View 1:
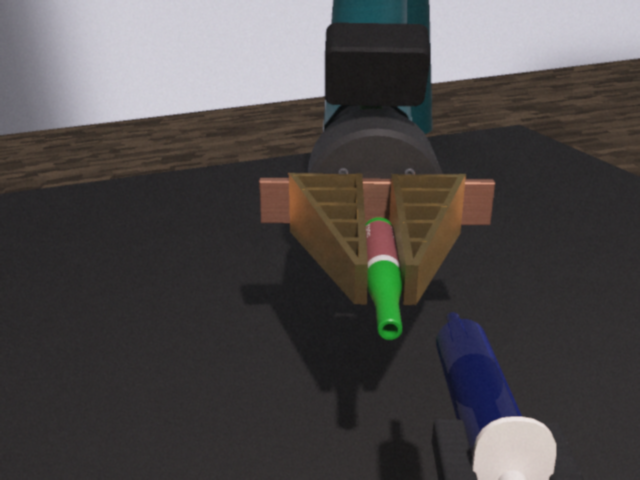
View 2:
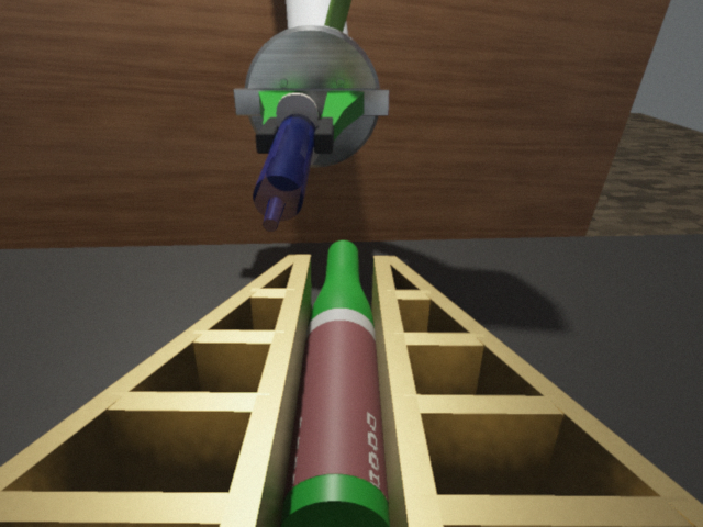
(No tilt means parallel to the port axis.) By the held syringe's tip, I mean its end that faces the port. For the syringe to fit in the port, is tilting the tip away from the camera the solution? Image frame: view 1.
No
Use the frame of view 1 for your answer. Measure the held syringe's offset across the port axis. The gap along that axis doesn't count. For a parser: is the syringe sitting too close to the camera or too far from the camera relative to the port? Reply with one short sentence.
It is too close to the camera.
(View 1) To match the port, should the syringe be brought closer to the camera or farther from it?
Farther
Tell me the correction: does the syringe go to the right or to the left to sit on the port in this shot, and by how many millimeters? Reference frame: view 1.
To the left, 22.5 millimeters
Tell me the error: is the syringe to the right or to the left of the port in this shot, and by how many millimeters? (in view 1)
To the right, 22.5 millimeters
